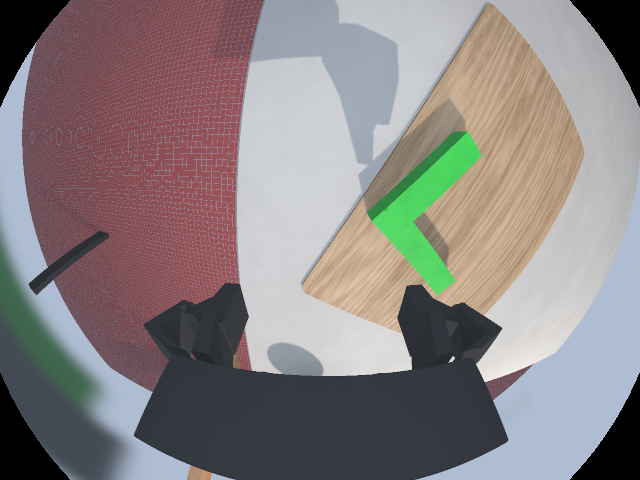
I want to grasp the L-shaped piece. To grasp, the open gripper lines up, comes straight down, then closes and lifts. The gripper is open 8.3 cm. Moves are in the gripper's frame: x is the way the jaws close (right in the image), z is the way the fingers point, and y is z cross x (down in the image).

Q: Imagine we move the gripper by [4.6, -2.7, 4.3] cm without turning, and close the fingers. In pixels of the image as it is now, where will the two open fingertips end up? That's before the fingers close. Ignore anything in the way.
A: [331, 223] and [449, 225]

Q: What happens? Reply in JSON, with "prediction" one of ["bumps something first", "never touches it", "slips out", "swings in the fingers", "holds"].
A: {"prediction": "holds"}

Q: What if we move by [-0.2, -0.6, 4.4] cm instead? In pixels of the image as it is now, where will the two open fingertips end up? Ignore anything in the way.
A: [259, 251] and [381, 252]

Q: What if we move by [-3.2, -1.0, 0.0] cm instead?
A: [190, 282] and [343, 290]

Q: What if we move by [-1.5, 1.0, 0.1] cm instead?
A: [224, 310] and [370, 316]

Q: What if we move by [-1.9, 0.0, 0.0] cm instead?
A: [213, 298] and [366, 304]

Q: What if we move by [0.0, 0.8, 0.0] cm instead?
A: [247, 311] and [398, 313]

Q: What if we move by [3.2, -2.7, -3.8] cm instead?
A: [291, 323] and [510, 303]

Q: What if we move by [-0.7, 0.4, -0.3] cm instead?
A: [233, 308] and [388, 312]
